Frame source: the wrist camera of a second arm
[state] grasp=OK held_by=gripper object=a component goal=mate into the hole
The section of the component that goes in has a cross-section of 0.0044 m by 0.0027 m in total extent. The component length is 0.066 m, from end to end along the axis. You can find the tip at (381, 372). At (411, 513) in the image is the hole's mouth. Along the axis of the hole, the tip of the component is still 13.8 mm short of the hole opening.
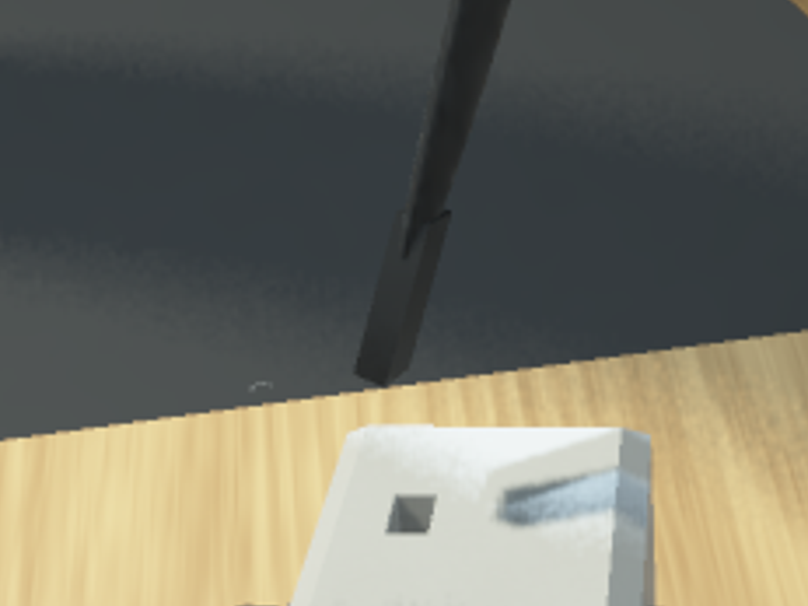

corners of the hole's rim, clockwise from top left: (396, 493), (437, 494), (427, 533), (385, 533)
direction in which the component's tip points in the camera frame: [-0.27, 0.91, 0.31]
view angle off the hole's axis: 53.3°
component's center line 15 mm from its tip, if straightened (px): (360, 191)
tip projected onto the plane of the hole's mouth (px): (398, 522)
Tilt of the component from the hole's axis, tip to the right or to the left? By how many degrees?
19.4° left
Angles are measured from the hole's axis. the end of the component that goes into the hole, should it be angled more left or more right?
right
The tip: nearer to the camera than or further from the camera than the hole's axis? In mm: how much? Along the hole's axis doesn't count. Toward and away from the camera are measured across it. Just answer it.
0.9 mm nearer
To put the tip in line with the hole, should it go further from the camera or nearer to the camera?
further
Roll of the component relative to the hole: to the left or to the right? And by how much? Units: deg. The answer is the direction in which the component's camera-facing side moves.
15.3° left
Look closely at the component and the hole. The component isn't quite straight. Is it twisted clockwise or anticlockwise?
clockwise
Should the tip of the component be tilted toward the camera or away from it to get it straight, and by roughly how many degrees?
Away from the camera, 4.9°
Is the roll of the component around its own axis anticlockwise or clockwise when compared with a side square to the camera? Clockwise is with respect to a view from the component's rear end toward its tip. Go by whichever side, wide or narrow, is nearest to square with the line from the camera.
clockwise
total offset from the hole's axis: 1.5 mm
